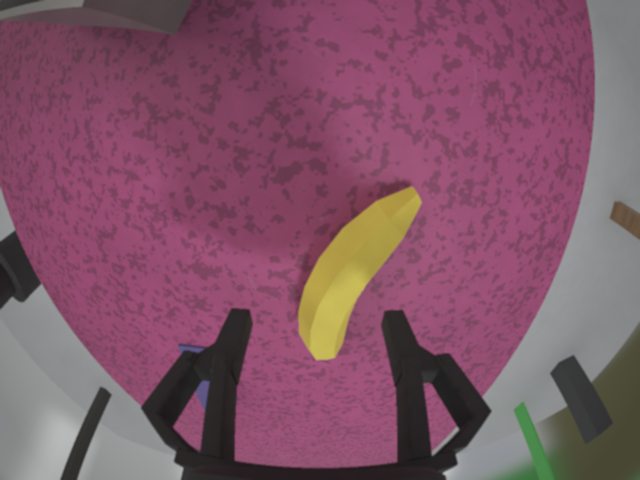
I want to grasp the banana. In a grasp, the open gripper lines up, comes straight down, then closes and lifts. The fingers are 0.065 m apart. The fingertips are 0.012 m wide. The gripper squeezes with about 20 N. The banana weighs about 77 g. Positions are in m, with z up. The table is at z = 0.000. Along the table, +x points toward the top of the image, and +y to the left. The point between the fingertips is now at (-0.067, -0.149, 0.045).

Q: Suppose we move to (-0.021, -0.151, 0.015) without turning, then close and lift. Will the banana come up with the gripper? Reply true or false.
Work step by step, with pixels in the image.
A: Open fingertips: (256, 206) and (386, 207)
Their height above the table: 0.015 m
Way in: a finger hits the banana at (389, 224).
Answer: false
